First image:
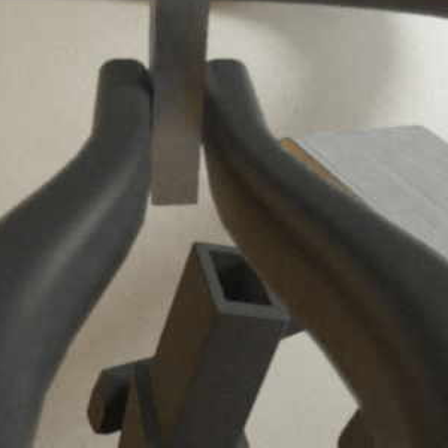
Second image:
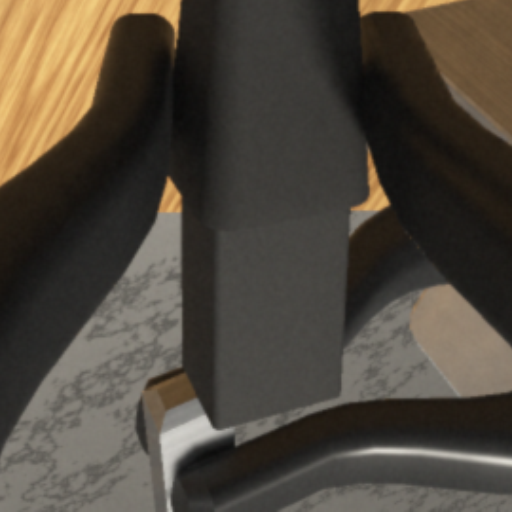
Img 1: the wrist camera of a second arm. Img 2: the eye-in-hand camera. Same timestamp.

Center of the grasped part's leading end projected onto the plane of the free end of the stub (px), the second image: (259, 441)
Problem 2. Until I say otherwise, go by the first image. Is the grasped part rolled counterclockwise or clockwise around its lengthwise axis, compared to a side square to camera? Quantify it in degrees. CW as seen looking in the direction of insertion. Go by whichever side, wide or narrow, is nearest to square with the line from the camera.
Clockwise, 28°
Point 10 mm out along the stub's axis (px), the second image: (183, 334)
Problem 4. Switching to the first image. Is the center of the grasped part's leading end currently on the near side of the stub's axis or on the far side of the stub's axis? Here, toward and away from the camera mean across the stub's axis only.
Near side
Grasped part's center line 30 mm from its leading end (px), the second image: (266, 104)
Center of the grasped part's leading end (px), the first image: (239, 277)
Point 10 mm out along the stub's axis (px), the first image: (168, 246)
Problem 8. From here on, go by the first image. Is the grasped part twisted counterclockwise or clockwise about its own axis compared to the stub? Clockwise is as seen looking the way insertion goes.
Clockwise
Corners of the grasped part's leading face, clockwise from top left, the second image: (179, 363), (298, 334), (343, 398), (214, 434)
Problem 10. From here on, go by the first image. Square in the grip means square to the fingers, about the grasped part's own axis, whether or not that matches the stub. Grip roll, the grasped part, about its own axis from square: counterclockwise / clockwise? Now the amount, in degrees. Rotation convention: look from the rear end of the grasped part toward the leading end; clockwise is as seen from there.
Counterclockwise, 21°
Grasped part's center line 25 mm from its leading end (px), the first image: (184, 422)
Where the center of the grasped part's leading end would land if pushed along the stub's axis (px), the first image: (245, 212)
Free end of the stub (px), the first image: (170, 188)
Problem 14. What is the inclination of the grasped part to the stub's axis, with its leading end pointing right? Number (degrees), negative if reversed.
13
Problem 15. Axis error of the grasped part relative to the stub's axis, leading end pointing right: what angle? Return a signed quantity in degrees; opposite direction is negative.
13
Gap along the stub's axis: 11.0 mm
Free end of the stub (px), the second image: (186, 389)
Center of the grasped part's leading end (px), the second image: (259, 380)
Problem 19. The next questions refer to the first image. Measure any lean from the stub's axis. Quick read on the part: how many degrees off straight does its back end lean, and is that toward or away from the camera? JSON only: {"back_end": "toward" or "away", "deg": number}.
{"back_end": "toward", "deg": 12}
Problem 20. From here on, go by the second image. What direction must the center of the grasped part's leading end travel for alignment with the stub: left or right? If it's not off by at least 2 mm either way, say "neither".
Left
